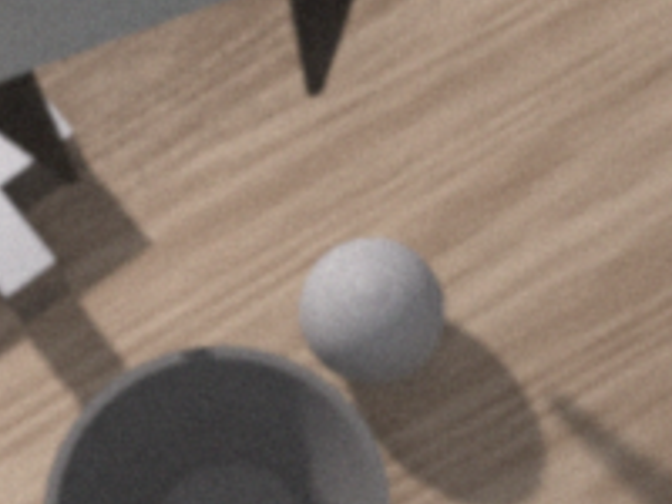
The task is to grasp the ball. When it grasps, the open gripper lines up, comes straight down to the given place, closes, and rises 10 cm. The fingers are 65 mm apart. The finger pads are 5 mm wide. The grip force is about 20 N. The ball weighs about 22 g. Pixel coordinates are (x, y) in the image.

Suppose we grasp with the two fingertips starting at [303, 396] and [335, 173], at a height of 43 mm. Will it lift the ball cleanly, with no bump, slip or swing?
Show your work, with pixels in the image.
Way in: clear.
Between the pads: nothing. They close 5 mm short of it.
Answer: No.
